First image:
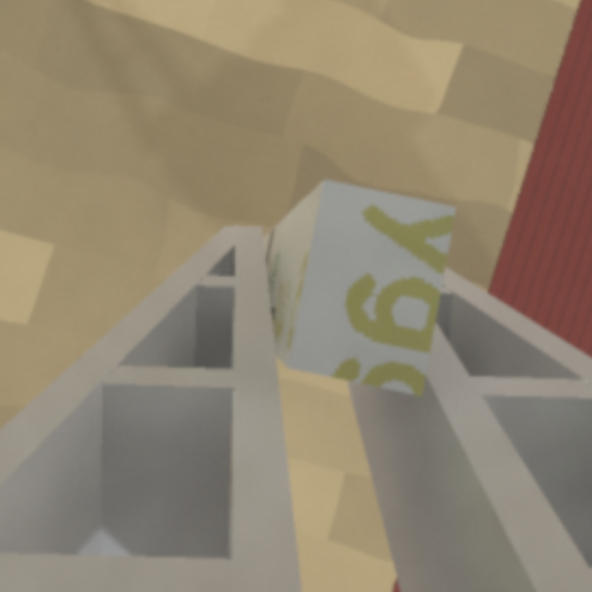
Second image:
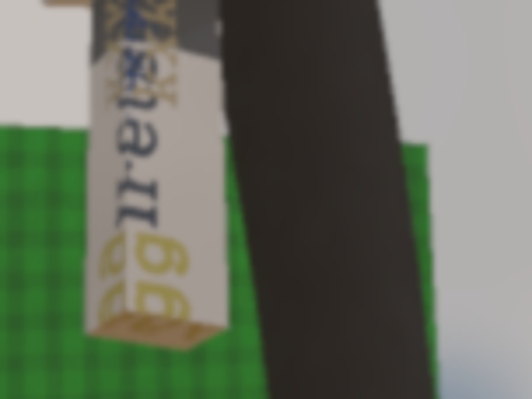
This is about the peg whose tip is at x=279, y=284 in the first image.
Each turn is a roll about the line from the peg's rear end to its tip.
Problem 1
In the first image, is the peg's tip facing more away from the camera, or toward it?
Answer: Away
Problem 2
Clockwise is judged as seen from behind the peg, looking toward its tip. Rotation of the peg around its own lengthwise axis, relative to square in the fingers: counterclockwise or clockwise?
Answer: Clockwise
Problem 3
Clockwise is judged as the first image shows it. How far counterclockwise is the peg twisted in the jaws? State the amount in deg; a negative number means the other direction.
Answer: -10
